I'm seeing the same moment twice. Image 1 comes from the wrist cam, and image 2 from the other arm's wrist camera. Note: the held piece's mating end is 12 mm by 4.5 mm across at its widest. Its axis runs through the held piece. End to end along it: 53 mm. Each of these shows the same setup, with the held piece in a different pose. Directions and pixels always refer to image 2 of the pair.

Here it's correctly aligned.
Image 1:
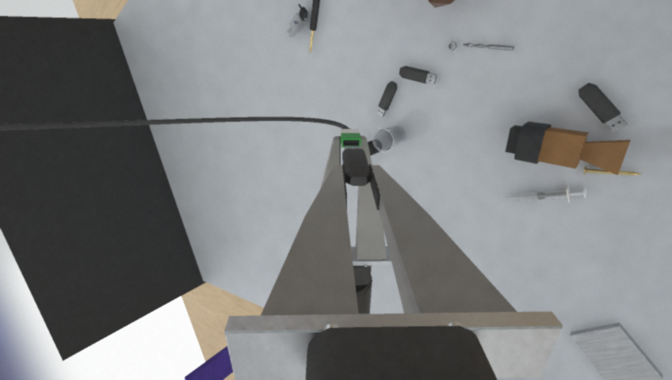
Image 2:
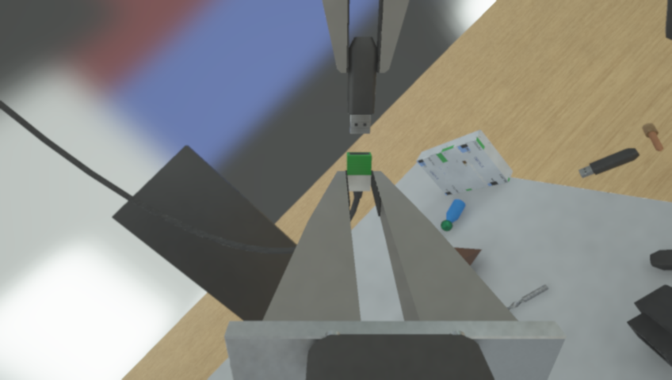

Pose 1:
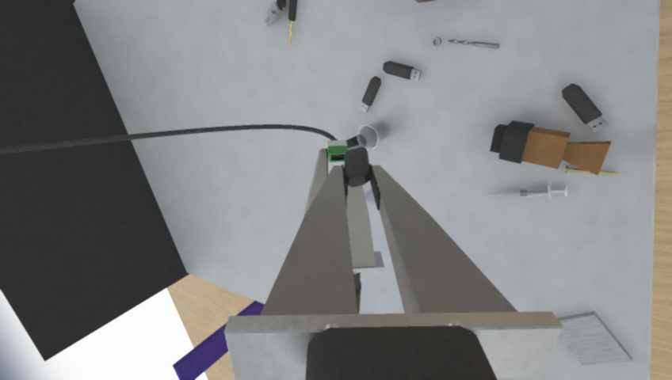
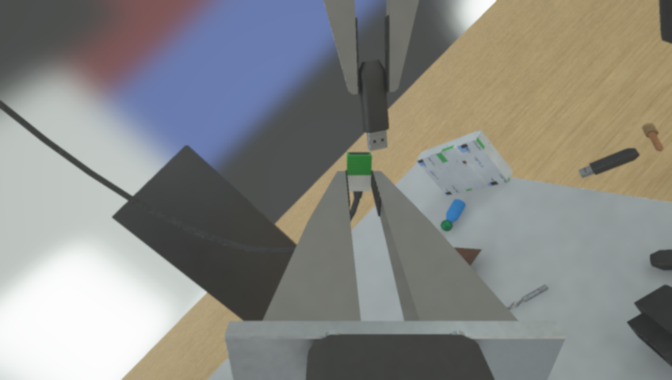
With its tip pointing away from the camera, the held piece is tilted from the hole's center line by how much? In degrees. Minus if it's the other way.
-2

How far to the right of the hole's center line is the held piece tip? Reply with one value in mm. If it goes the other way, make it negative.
11.5
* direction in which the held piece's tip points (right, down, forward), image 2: [0.13, 0.93, 0.33]

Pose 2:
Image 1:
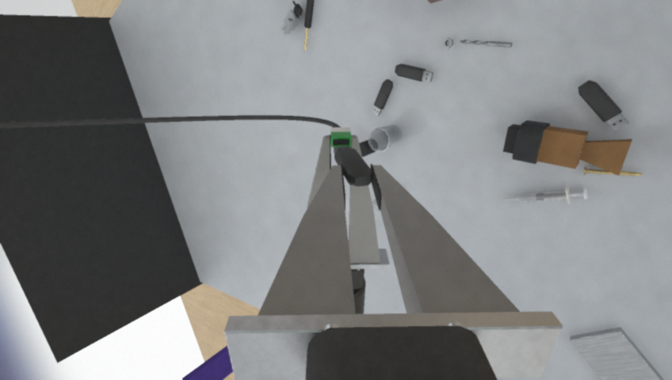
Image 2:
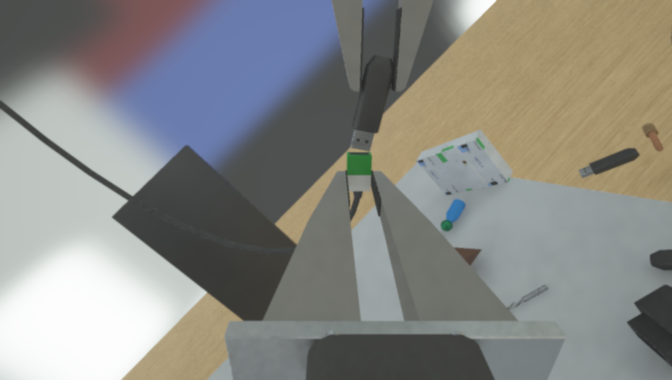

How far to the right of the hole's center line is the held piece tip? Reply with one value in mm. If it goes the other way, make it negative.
0.3
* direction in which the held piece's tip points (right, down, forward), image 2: [-0.20, 0.90, 0.39]
